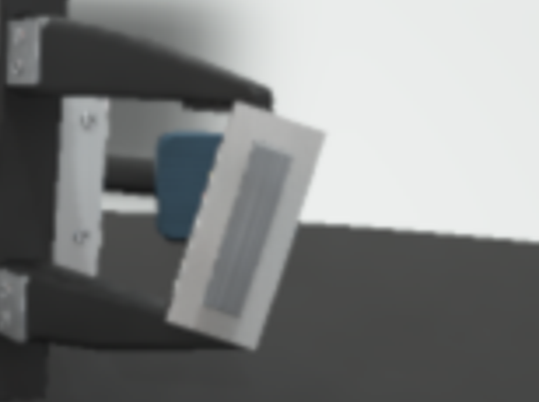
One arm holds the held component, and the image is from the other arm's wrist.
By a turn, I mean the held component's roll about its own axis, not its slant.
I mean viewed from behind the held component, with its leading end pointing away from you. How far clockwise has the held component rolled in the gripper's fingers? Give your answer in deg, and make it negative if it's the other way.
-13.0
